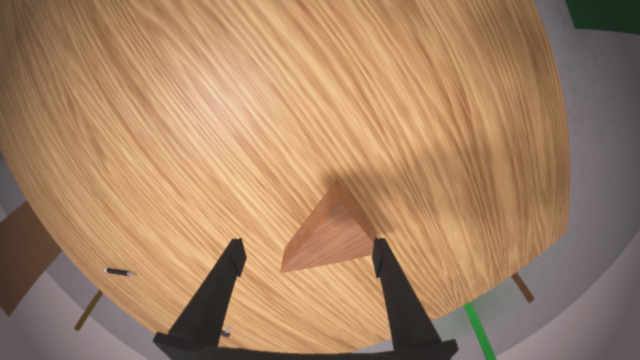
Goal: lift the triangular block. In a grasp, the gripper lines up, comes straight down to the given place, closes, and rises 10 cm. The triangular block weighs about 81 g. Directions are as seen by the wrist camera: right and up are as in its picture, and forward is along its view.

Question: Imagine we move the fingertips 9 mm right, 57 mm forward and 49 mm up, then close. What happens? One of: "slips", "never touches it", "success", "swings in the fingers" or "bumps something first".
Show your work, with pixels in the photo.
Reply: Open fingertips: (274, 172) and (369, 170)
Their height above the table: 23 mm
Way in: clear.
Between the pads: nothing. They close 10 mm to the side of it.
Answer: never touches it

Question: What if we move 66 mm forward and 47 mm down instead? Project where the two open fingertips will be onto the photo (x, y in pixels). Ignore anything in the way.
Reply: (268, 277) and (355, 277)

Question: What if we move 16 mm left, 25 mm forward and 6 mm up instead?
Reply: (233, 229) and (343, 229)
